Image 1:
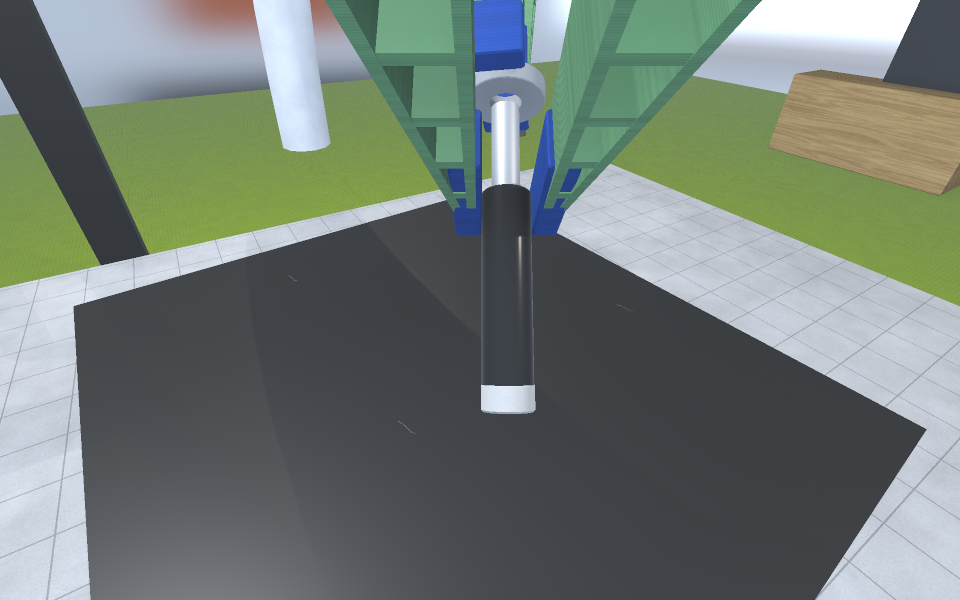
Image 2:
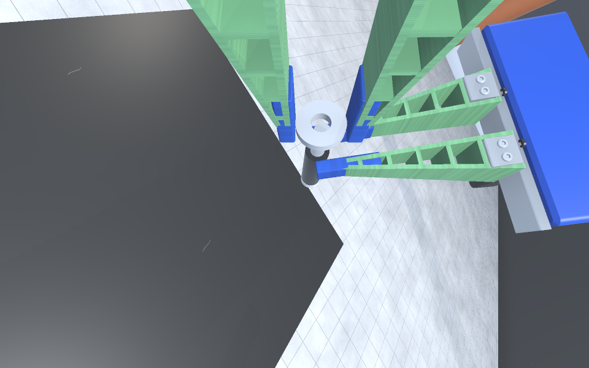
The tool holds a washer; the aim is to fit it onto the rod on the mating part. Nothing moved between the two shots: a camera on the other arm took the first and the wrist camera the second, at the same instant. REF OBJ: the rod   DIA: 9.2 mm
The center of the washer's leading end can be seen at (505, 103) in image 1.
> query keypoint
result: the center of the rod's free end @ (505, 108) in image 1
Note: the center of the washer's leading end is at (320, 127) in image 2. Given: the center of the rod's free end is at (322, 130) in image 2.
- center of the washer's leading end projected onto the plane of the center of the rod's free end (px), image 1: (505, 110)
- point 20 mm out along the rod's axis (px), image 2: (327, 111)
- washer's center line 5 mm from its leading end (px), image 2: (320, 123)
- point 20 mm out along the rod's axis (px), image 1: (504, 54)
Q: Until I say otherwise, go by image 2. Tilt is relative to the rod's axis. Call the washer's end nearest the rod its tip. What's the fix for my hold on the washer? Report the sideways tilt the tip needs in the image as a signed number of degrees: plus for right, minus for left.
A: -2.8°
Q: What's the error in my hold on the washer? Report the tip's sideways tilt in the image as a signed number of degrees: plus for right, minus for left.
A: 2.8°
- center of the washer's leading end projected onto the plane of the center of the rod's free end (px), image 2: (319, 130)
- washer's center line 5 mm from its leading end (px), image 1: (505, 89)
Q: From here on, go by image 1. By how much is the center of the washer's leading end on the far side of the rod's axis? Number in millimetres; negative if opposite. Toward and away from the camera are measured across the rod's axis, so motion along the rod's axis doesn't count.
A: +1
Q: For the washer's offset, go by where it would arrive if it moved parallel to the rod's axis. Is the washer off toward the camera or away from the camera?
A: away from the camera
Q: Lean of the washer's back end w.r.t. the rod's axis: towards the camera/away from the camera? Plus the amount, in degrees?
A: away, 2.8°
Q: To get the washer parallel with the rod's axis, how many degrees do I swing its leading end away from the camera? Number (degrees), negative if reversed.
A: +2.8
